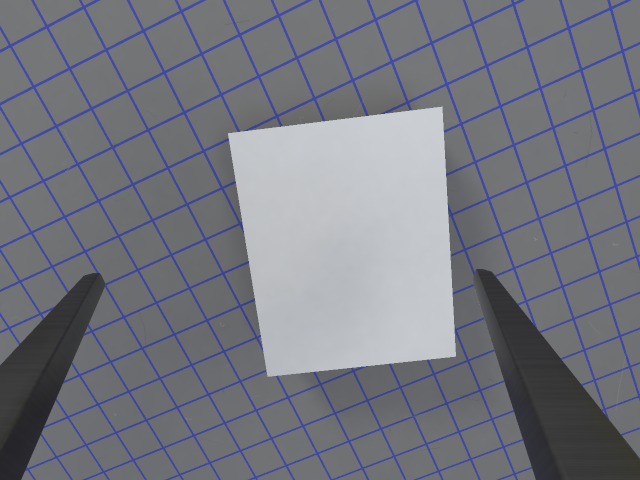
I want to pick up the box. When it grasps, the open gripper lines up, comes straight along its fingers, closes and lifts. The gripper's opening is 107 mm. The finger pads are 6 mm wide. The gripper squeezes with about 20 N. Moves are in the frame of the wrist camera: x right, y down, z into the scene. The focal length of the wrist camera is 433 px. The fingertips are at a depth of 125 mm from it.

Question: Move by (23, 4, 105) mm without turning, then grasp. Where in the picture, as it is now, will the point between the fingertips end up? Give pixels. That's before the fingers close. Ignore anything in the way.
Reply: (346, 267)

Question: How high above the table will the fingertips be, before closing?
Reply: 23 mm

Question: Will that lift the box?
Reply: Yes
